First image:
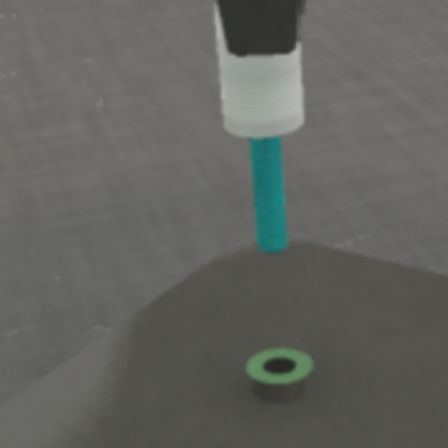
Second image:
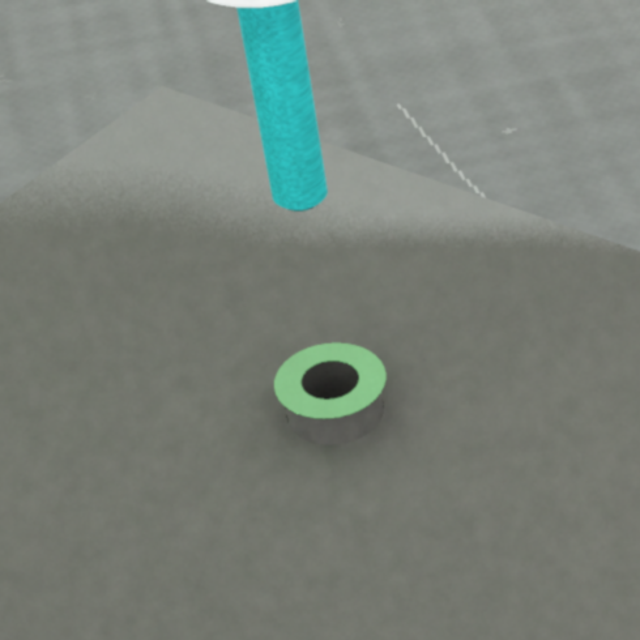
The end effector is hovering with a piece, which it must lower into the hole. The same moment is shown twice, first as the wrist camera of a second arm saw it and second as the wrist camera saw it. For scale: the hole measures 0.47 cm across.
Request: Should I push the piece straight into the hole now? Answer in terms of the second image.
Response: Yes. It's lined up and straight, so slide it straight in.
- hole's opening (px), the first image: [279, 366]
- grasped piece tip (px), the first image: [272, 248]
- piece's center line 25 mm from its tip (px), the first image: [260, 70]
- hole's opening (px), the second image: [330, 380]
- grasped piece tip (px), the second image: [301, 200]
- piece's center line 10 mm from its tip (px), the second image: [280, 78]
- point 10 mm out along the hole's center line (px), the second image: [313, 283]
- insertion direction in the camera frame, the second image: [0.00, 0.68, 0.73]
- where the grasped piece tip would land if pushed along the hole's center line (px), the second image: [331, 381]
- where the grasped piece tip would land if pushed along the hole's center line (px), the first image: [281, 365]
